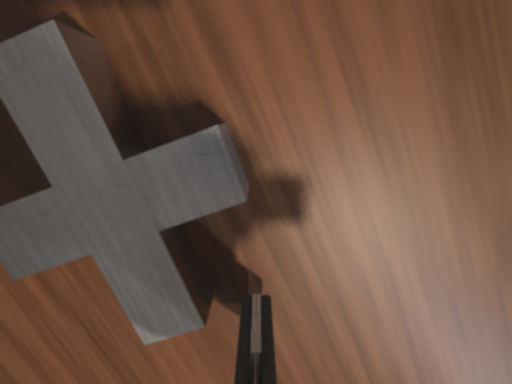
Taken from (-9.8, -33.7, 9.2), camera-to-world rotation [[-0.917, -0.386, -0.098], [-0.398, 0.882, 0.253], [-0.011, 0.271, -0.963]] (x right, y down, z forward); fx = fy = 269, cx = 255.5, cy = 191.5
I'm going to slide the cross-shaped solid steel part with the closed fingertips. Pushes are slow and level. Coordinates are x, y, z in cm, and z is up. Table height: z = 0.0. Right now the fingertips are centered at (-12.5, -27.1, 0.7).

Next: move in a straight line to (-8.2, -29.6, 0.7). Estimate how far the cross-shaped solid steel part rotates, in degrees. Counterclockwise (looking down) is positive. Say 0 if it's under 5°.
0
